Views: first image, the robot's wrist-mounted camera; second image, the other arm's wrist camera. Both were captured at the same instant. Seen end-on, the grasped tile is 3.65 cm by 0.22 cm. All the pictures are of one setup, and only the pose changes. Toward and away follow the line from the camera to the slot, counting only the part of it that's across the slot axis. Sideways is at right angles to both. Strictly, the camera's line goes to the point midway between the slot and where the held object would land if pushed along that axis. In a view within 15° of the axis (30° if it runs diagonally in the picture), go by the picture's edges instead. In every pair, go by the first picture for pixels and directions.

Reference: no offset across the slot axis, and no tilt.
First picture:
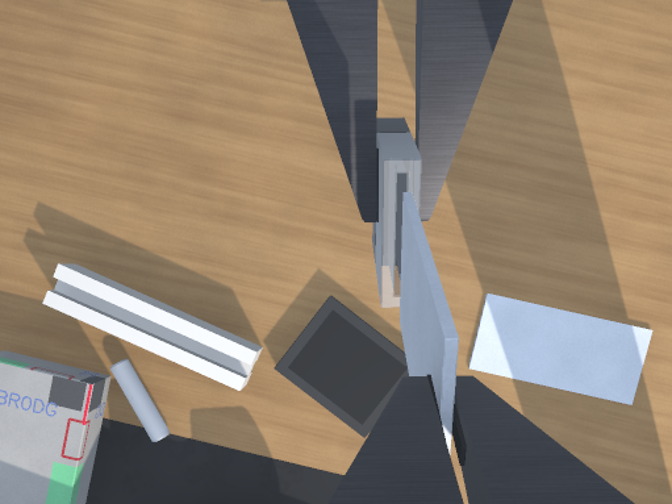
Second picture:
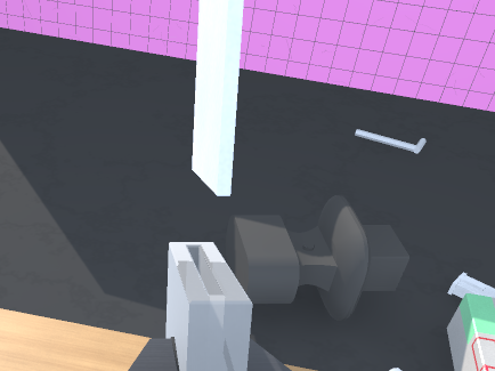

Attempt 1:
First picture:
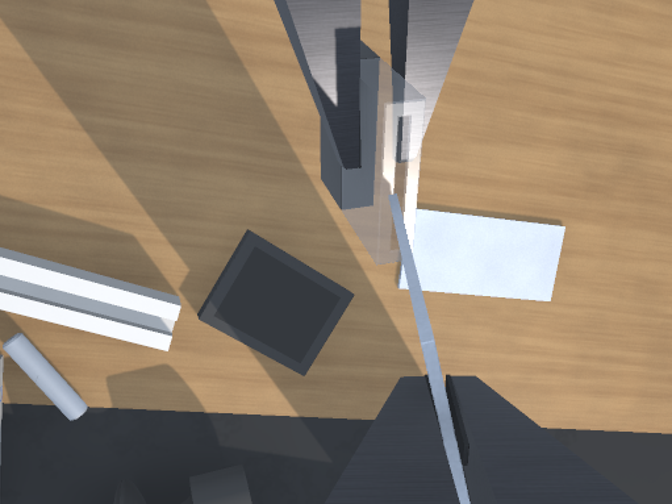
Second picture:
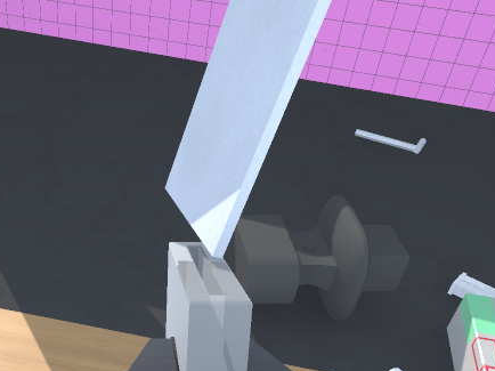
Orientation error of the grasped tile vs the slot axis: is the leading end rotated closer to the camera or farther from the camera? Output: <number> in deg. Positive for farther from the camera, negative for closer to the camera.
18
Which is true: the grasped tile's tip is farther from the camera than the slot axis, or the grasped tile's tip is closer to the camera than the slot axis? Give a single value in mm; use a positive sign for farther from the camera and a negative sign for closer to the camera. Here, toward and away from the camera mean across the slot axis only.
15
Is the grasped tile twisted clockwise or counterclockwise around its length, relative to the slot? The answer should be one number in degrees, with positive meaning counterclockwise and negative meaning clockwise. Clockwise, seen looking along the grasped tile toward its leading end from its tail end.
13
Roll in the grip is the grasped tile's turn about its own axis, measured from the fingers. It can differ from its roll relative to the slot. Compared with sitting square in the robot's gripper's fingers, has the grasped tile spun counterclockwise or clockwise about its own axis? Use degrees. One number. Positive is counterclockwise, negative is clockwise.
13
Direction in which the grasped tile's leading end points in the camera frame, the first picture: [-0.01, -0.49, 0.87]

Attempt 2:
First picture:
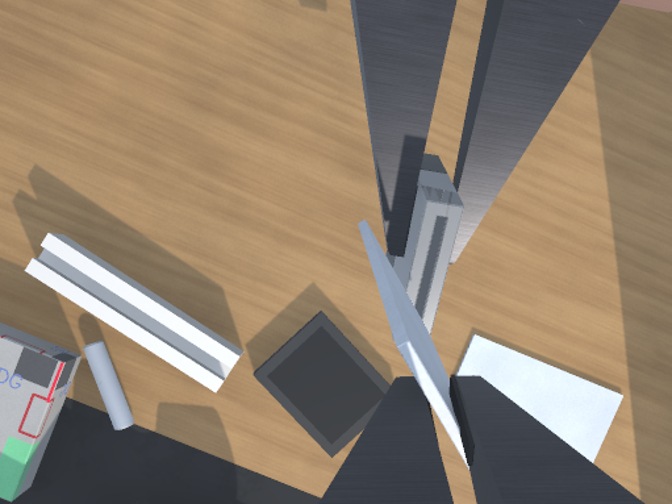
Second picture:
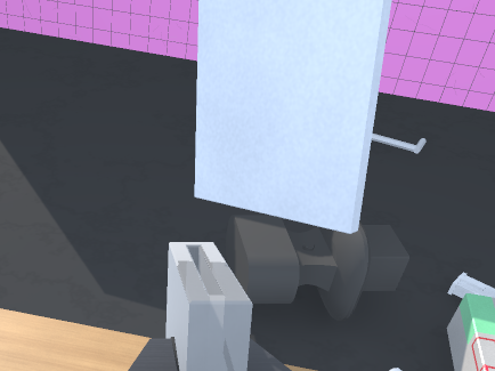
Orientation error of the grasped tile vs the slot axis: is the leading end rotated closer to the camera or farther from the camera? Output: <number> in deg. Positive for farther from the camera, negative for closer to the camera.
4
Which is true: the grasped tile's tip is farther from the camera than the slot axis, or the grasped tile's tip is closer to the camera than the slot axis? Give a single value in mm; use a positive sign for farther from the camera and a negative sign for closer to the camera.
-7
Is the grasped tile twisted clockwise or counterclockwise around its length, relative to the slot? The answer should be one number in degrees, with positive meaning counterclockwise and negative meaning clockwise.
39
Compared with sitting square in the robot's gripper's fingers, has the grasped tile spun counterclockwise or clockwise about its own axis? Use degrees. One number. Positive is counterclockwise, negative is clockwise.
29
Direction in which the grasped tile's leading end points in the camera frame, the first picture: [-0.06, -0.42, 0.91]

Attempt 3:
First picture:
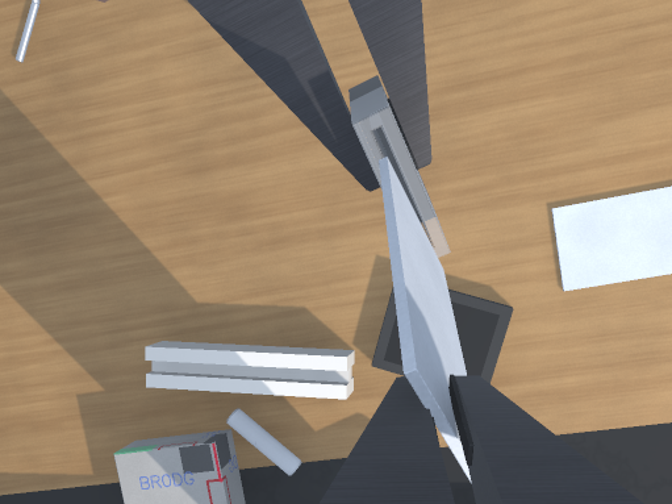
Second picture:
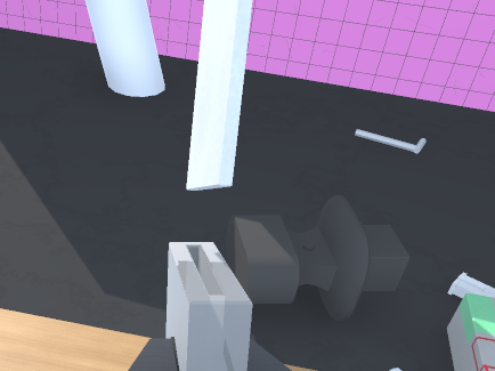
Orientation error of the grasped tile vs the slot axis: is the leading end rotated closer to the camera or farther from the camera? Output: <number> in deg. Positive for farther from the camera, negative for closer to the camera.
-10
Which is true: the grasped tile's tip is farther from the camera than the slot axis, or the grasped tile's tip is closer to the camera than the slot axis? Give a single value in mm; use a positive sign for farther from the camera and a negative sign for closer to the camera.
3
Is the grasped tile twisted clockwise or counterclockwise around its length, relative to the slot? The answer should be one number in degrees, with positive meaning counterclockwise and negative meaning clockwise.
2
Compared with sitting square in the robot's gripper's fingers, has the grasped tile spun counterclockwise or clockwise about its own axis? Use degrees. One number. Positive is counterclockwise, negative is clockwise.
27
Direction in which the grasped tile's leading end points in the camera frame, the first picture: [-0.01, -0.64, 0.77]

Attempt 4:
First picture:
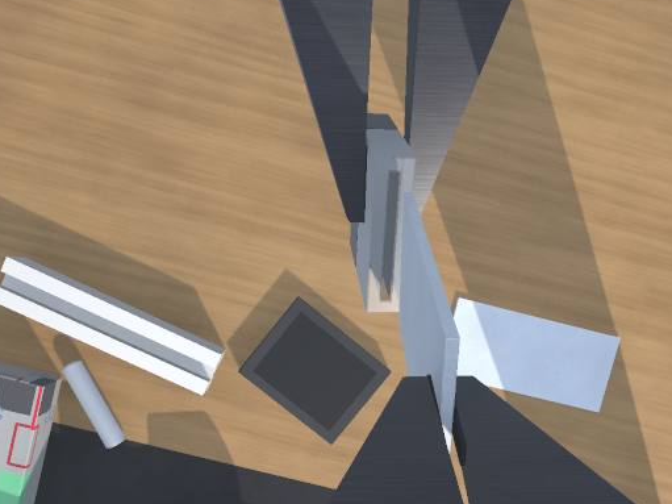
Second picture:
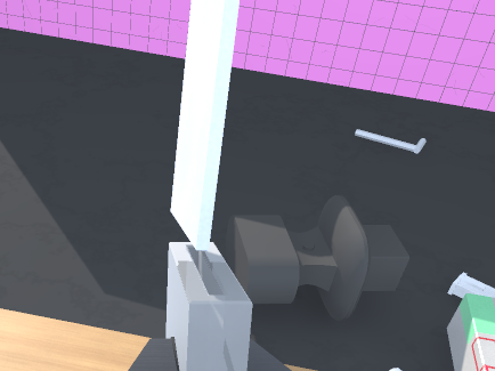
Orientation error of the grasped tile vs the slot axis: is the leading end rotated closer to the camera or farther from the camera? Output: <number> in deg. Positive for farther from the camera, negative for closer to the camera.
2
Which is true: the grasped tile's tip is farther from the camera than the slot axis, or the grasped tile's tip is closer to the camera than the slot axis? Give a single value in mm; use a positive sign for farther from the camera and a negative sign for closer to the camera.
4
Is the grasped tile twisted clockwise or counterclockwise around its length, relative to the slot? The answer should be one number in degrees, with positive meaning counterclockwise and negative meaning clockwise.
2
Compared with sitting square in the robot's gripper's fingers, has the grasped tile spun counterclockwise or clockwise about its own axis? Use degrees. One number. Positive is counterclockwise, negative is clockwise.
-1
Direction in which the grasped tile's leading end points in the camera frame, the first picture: [-0.01, -0.49, 0.87]

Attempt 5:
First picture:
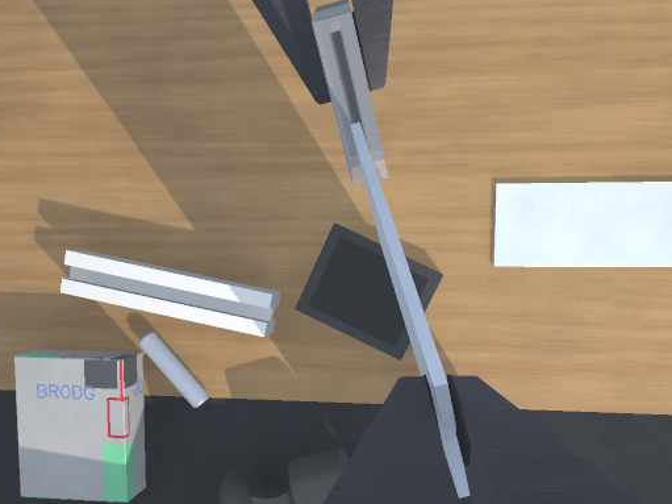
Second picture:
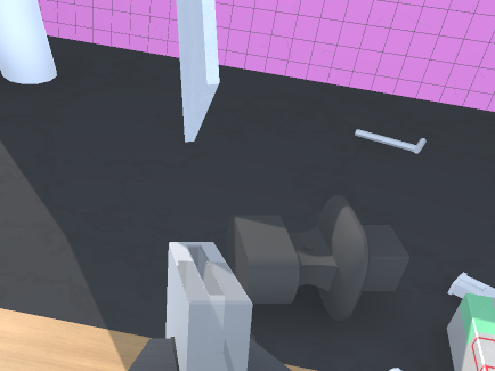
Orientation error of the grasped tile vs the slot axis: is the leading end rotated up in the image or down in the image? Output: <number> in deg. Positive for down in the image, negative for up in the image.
-18
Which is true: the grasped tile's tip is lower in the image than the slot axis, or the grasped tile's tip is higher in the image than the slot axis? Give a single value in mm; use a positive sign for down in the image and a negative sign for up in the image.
15
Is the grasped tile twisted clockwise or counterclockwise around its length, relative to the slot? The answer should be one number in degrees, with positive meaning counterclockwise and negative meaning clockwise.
1
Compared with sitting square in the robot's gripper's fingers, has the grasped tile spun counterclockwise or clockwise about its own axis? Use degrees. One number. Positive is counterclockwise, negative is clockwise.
13
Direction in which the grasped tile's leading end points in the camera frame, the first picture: [-0.16, -0.73, 0.67]
